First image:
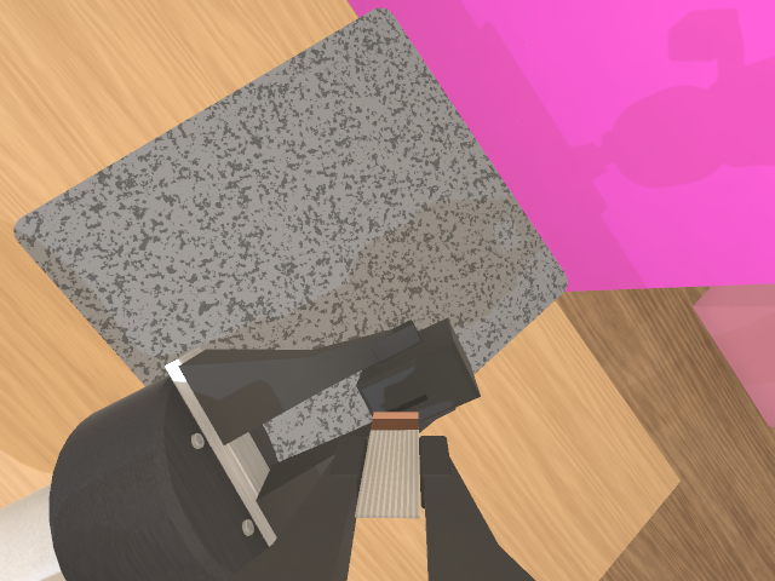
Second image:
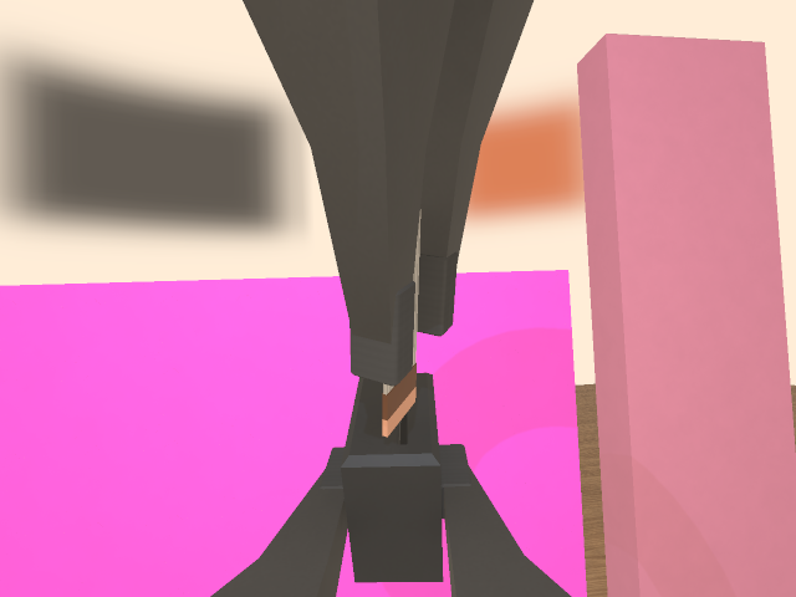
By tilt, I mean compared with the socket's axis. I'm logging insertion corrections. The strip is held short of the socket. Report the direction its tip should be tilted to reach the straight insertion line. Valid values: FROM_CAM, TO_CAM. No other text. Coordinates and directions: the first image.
FROM_CAM
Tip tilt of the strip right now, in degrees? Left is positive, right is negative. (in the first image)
+2°
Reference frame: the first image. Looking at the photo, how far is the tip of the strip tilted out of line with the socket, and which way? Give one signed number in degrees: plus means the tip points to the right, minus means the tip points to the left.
-2°
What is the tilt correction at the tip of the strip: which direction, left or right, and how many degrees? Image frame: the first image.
Right, 2°
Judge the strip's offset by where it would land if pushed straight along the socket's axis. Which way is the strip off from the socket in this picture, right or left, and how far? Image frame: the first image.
Left, 3 mm
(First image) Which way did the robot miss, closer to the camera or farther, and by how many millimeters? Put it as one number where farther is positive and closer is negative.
+1 mm
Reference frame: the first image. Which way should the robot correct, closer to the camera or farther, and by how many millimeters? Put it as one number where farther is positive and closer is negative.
-1 mm
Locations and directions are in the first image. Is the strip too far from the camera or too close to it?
Too far from the camera, by 1 mm.
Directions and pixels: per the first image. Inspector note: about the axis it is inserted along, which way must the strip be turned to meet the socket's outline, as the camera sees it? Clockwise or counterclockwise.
counterclockwise
